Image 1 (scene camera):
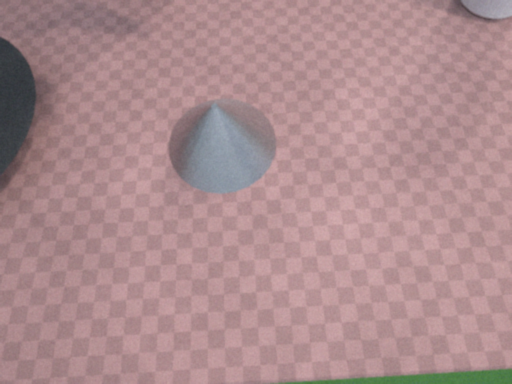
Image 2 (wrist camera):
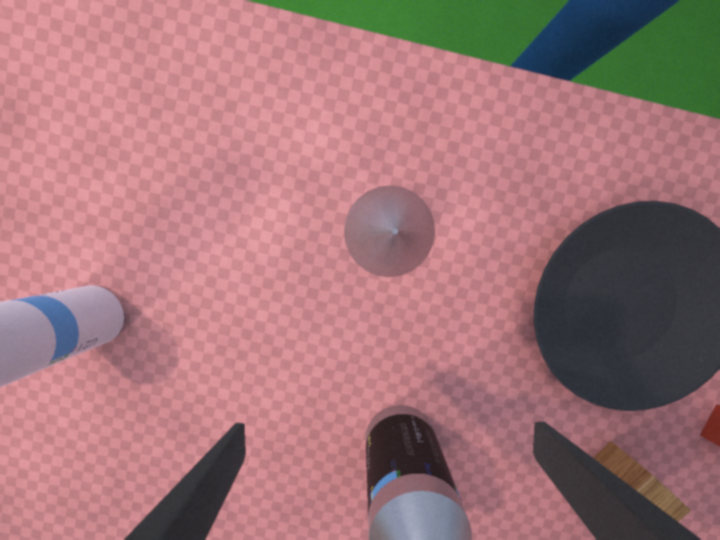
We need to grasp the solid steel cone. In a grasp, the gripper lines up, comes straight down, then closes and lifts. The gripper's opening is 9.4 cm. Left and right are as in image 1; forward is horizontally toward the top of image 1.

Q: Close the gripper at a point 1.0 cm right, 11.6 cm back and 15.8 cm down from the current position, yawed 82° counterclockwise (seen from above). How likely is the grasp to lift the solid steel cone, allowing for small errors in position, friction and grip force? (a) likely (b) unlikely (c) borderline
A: b

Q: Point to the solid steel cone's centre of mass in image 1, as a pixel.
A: (220, 134)
